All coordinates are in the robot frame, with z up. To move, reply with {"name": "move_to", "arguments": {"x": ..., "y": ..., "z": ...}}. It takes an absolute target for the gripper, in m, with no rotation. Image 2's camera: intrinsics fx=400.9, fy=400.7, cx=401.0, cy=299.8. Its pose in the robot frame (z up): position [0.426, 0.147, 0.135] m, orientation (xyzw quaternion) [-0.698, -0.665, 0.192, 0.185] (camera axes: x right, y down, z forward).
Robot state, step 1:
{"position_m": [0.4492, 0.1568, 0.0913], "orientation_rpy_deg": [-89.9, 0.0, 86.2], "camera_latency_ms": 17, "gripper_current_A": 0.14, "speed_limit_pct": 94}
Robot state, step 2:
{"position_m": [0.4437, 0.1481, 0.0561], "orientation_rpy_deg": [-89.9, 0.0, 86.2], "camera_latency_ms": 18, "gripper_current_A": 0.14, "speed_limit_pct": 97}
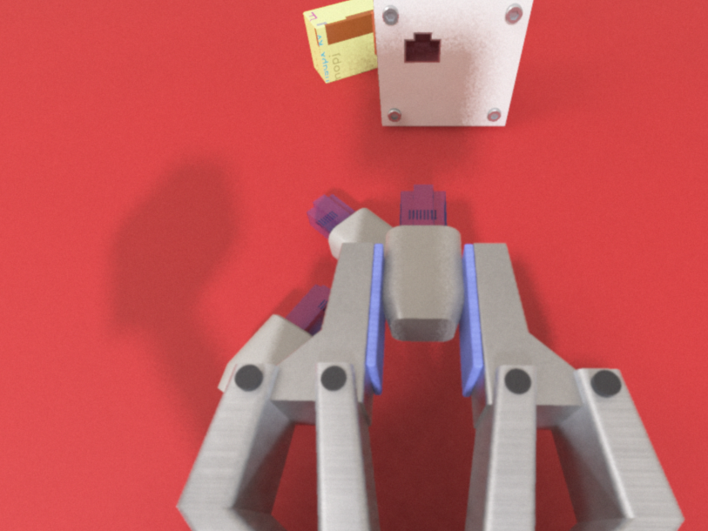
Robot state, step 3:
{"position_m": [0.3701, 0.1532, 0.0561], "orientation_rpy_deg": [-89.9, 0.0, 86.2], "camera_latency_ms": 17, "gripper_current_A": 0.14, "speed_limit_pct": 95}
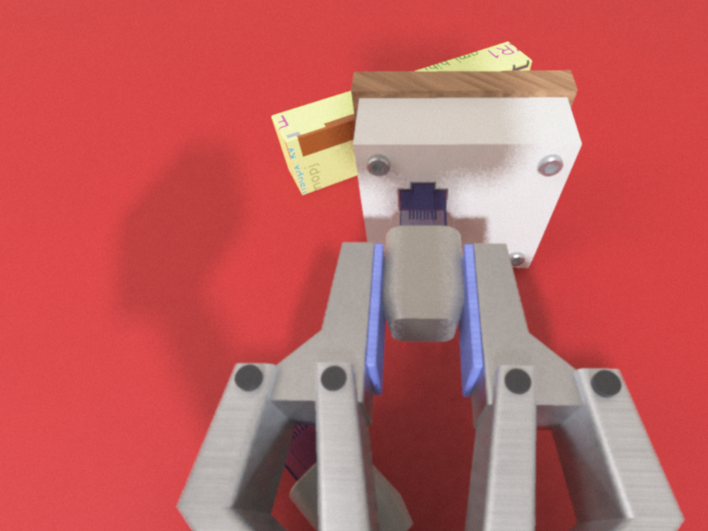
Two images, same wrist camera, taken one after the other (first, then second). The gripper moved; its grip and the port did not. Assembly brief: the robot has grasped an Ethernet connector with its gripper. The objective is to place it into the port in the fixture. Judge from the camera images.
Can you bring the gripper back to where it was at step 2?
{"name": "move_to", "arguments": {"x": 0.4437, "y": 0.1481, "z": 0.0561}}

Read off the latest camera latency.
17 ms

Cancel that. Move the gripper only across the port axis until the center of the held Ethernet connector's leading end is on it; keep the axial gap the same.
{"name": "move_to", "arguments": {"x": 0.3701, "y": 0.1531, "z": 0.0559}}

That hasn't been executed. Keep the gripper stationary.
{"name": "move_to", "arguments": {"x": 0.3701, "y": 0.1532, "z": 0.0561}}
